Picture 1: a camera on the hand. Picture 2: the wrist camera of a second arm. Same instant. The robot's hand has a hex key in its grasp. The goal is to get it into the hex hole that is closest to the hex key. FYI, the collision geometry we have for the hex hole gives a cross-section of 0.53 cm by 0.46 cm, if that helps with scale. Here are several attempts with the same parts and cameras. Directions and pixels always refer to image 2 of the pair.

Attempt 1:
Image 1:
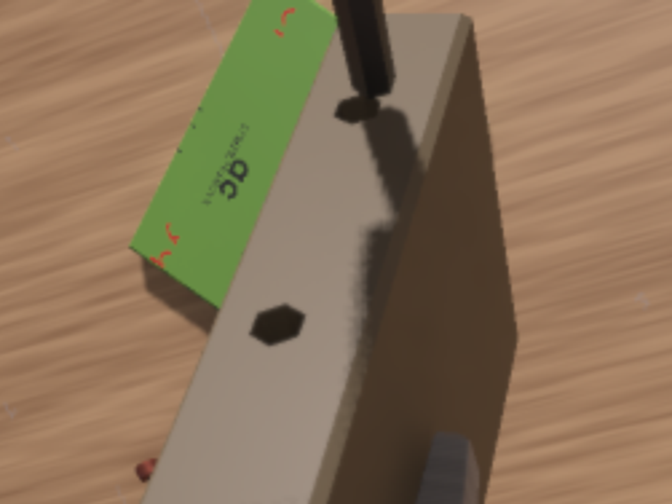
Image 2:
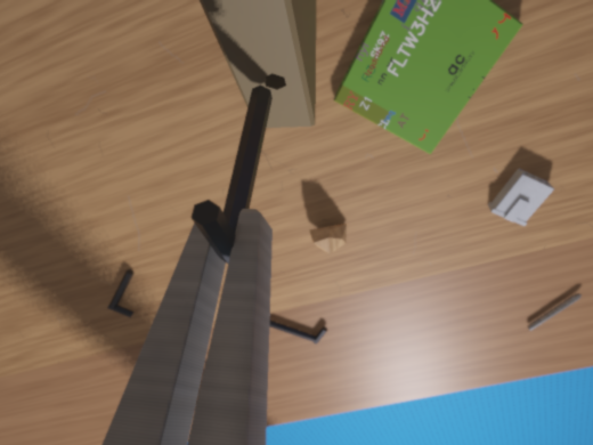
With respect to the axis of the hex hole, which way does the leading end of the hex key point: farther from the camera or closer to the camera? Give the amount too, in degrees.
8 deg farther
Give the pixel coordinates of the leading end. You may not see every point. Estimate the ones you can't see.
(262, 92)
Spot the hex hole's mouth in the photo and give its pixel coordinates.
(274, 81)
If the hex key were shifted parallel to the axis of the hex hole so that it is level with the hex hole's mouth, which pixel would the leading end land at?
(263, 81)
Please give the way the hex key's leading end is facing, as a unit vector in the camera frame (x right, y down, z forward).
[0.10, -0.93, 0.36]
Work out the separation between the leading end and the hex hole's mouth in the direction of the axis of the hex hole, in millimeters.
3

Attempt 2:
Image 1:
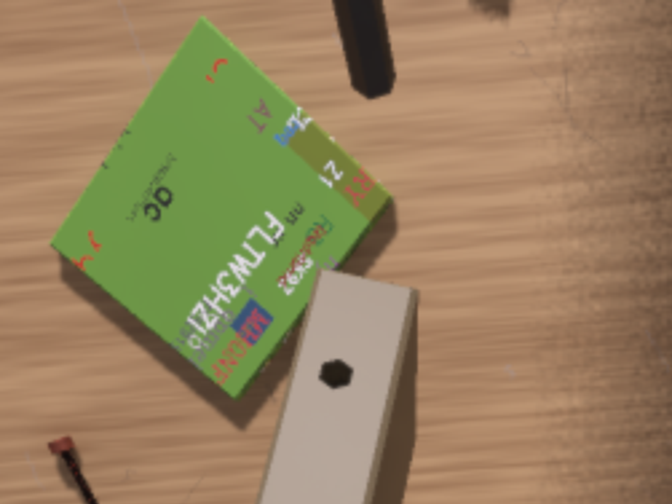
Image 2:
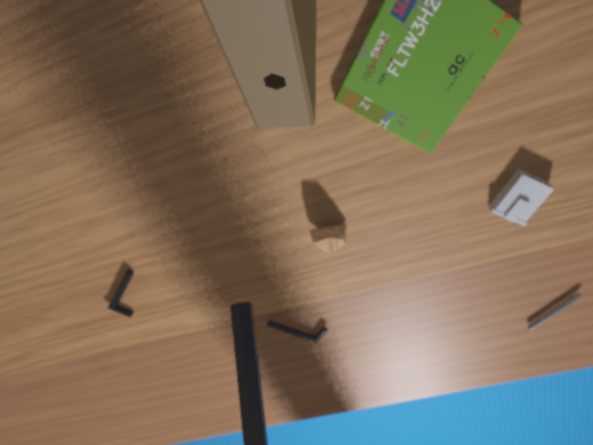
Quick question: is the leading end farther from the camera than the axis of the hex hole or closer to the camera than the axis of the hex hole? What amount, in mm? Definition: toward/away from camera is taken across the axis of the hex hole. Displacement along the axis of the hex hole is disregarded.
6 mm farther
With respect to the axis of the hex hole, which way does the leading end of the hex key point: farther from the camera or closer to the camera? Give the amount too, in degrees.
2 deg farther
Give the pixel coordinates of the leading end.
(241, 303)
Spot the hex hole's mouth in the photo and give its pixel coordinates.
(274, 81)
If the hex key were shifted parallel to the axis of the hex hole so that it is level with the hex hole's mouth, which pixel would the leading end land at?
(251, 95)
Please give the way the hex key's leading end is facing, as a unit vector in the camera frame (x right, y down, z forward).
[-0.15, -0.96, 0.22]
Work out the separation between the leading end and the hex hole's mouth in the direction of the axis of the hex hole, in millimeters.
47

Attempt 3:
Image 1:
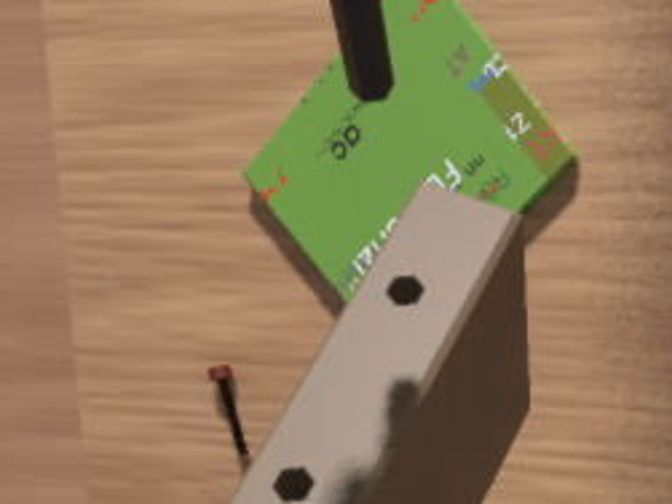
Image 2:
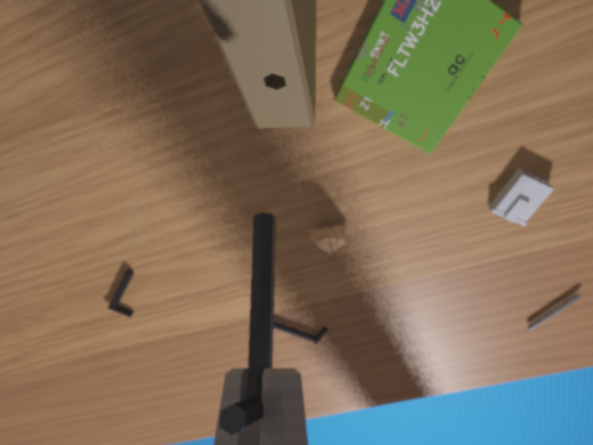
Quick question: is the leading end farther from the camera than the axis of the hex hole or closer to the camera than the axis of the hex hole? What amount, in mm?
1 mm farther
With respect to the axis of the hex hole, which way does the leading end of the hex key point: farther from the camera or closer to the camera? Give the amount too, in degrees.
1 deg closer
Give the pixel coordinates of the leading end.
(265, 215)
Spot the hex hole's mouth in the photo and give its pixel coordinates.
(274, 81)
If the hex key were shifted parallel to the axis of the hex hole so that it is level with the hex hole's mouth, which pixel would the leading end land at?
(269, 83)
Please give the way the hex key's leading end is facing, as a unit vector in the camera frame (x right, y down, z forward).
[-0.01, -0.98, 0.19]
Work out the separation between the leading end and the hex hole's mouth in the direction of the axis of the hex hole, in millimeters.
30

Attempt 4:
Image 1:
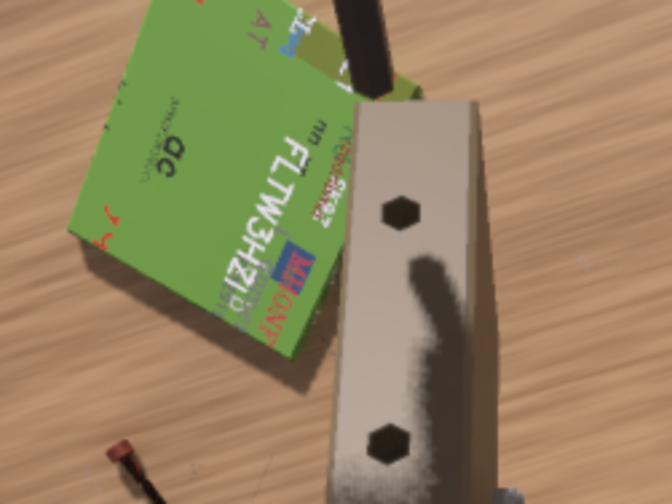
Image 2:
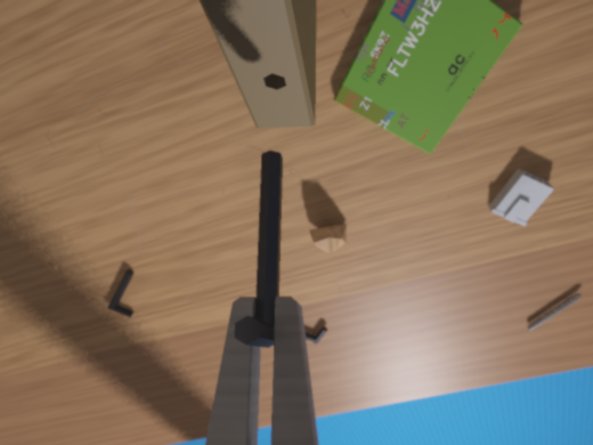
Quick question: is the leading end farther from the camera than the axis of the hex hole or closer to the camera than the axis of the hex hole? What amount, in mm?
0 mm
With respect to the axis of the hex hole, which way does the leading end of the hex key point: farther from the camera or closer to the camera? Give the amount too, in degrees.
0 deg
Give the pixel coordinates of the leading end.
(272, 154)
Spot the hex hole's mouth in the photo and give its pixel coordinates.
(274, 81)
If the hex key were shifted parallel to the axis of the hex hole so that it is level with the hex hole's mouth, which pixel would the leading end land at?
(274, 81)
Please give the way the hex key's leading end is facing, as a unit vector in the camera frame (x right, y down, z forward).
[0.00, -0.98, 0.21]
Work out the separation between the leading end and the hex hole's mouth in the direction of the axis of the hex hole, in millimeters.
17

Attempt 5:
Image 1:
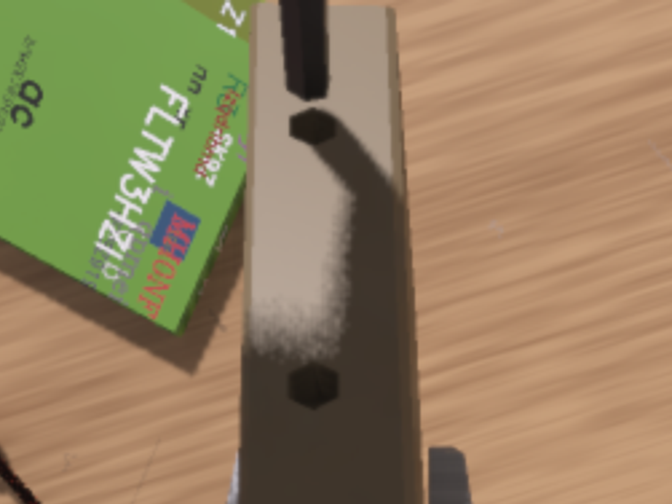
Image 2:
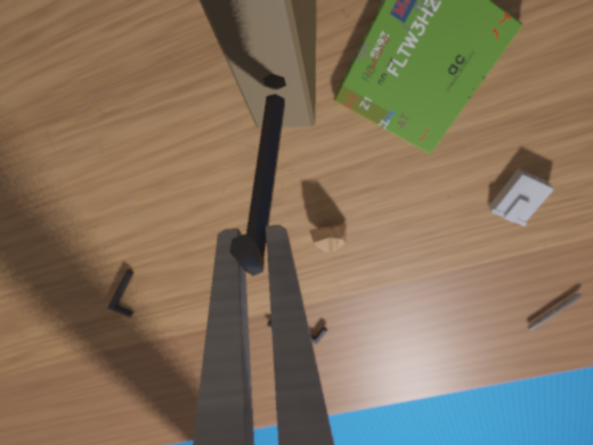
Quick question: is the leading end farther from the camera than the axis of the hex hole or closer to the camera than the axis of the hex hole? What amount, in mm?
2 mm farther
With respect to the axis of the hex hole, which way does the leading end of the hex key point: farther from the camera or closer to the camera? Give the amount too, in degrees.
2 deg closer
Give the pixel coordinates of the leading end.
(276, 99)
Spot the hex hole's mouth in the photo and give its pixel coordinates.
(274, 81)
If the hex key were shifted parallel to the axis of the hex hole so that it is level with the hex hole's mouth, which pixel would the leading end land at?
(276, 87)
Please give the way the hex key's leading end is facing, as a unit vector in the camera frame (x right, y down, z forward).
[0.09, -0.98, 0.20]
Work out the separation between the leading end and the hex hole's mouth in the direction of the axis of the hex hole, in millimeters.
3
